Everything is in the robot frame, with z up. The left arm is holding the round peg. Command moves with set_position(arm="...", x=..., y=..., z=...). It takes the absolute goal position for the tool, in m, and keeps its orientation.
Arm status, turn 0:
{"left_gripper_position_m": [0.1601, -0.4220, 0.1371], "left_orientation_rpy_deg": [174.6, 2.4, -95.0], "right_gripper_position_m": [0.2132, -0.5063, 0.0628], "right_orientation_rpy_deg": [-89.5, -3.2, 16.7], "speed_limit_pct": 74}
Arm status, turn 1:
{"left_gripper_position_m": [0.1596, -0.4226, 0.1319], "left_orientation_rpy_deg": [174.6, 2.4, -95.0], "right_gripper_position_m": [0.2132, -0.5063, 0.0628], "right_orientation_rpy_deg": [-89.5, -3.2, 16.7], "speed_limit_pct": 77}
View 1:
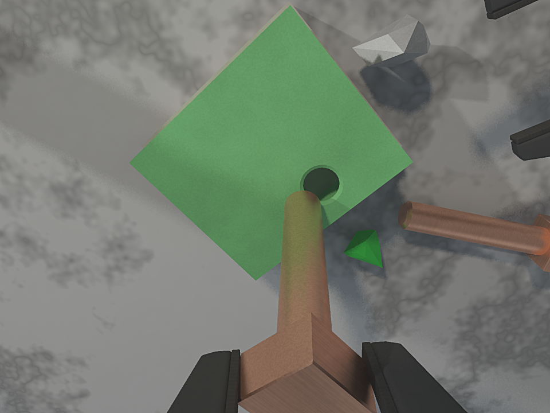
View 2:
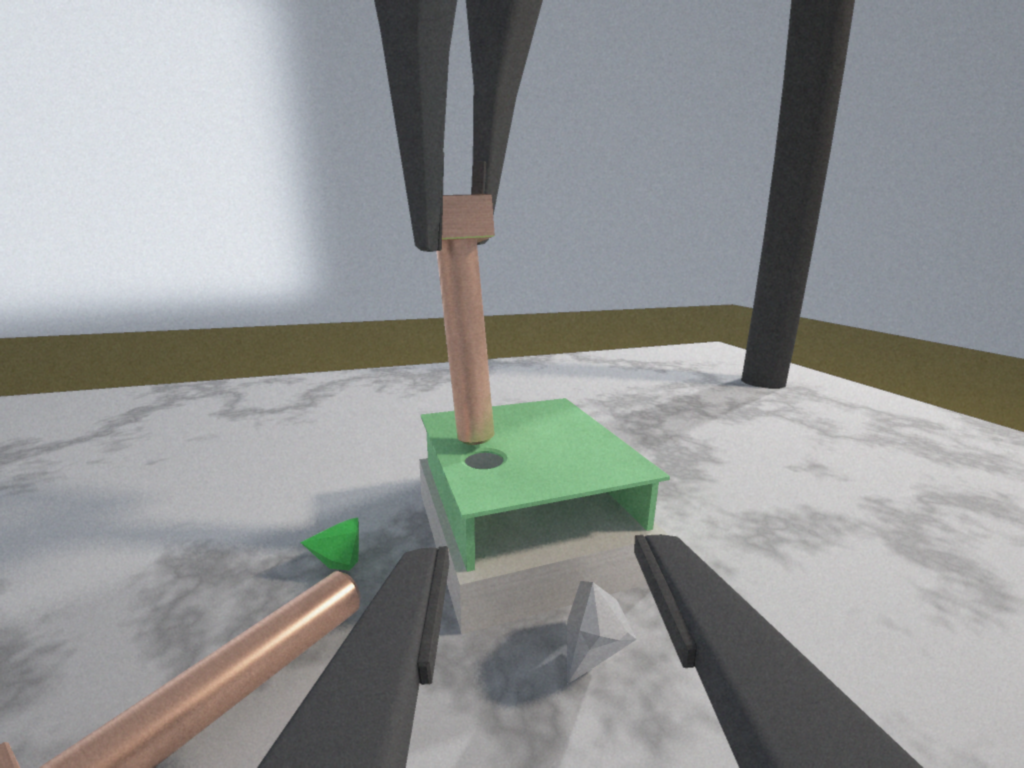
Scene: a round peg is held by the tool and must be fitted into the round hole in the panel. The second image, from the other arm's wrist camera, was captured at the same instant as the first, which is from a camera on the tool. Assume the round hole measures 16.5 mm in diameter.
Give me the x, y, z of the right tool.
[0.2132, -0.5063, 0.0628]
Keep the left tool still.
set_position(arm="left", x=0.1596, y=-0.4226, z=0.1319)
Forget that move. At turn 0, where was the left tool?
[0.1601, -0.4220, 0.1371]
